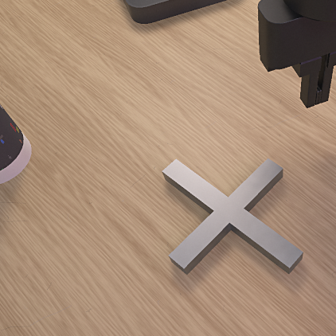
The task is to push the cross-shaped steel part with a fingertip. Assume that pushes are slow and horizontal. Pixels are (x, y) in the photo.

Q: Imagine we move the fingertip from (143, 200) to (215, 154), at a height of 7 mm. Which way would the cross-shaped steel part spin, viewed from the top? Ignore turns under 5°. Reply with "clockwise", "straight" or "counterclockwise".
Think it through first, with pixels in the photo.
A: In the photo, it goes mostly right.
The center of mass is at (229, 213).
The push's line passes above the center of mass.
Pushing right, above the center of mass, turns it clockwise.
Answer: clockwise
